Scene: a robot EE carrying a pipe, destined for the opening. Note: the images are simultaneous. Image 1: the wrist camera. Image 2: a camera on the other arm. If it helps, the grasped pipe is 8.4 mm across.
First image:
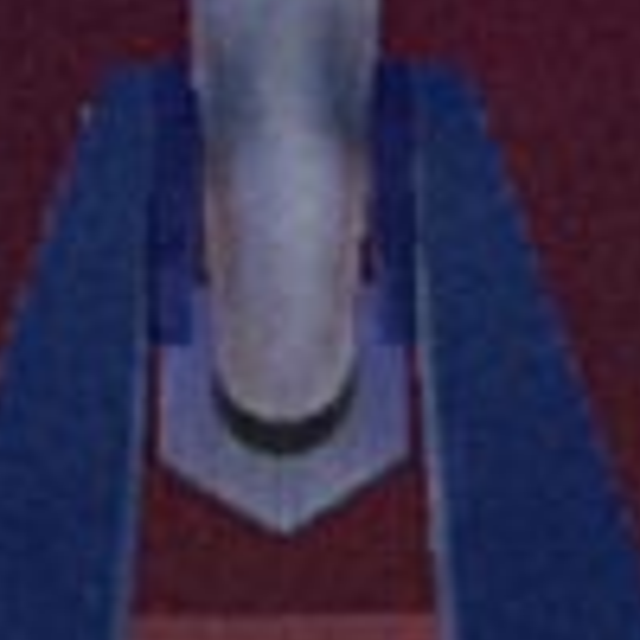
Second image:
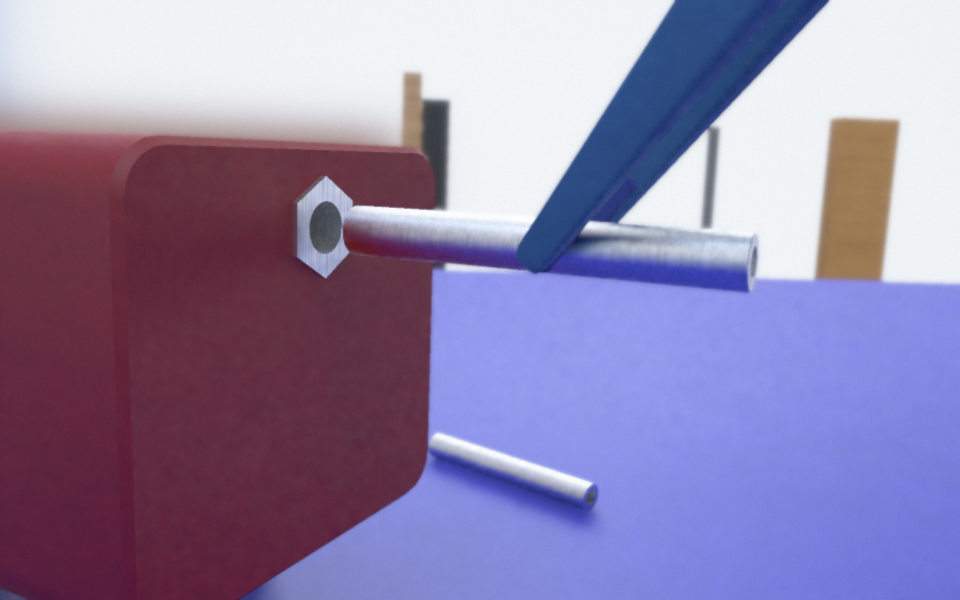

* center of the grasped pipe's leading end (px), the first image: (283,348)
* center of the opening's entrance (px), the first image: (283,379)
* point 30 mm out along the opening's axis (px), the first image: (283,216)
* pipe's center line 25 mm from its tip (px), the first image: (283,208)
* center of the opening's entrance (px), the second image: (326,227)
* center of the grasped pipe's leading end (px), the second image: (357,230)
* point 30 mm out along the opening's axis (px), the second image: (478,240)
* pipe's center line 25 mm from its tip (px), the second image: (487,241)
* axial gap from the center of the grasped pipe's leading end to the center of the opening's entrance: 6.6 mm
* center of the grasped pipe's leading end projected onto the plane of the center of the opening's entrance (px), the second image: (325,227)
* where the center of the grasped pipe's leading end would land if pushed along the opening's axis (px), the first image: (283,379)

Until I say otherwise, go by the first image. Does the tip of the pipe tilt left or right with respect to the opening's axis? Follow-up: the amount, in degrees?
0°

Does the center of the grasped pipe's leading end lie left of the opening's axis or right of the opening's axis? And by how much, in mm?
0.0 mm

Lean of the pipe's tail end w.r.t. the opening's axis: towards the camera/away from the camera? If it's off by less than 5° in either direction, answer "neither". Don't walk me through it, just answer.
neither

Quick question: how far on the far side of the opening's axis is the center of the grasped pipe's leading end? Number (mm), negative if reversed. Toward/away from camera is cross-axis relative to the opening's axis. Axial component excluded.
0.0
